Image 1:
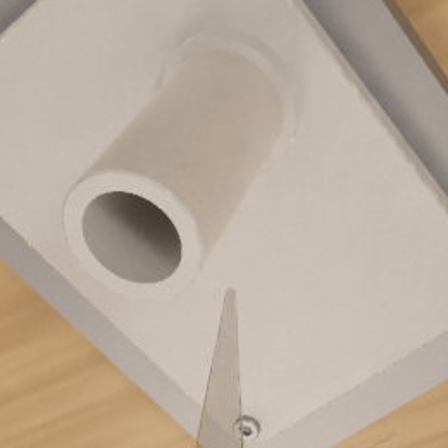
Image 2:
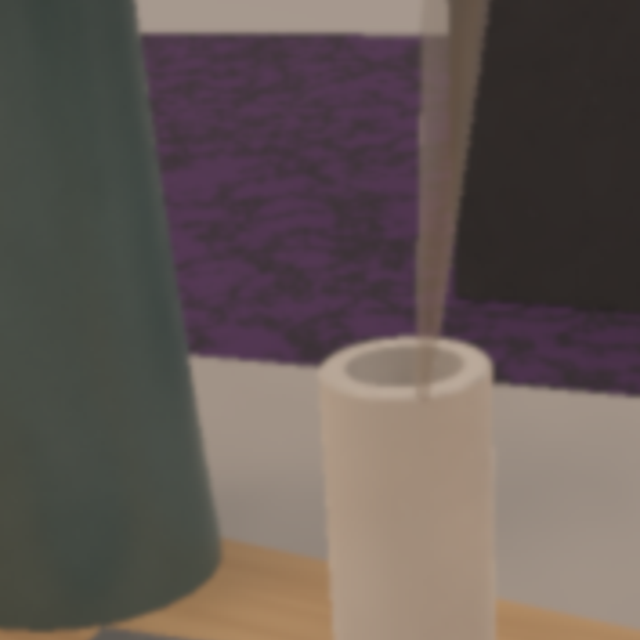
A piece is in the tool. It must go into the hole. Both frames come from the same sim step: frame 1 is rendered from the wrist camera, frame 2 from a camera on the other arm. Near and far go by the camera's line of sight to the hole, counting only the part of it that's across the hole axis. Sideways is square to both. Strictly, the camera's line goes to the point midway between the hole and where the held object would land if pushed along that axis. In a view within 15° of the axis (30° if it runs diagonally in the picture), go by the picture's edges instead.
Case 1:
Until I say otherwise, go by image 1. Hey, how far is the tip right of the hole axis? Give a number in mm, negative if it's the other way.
14.2
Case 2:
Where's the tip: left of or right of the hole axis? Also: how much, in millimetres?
right, 14.2 mm
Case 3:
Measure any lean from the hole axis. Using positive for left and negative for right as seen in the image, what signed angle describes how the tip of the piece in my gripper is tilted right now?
10°
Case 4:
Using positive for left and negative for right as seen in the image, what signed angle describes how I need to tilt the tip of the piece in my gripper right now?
-10°
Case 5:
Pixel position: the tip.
(231, 292)
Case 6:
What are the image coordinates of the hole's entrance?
(132, 239)
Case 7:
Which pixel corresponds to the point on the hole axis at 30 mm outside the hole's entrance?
(50, 351)
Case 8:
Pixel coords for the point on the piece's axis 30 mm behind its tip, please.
(222, 414)
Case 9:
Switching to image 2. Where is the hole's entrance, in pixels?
(404, 365)
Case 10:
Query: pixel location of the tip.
(423, 397)
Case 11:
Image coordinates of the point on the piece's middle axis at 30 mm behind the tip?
(445, 127)
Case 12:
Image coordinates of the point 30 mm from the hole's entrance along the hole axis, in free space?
(394, 95)
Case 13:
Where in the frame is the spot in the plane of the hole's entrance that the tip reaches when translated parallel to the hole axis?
(423, 412)
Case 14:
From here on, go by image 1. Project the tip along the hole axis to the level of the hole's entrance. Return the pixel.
(234, 286)
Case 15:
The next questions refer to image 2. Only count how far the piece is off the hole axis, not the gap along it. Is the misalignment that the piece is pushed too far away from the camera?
No
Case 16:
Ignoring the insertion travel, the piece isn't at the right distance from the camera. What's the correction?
Move it farther from the camera.
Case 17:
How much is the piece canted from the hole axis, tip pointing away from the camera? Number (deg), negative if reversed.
11
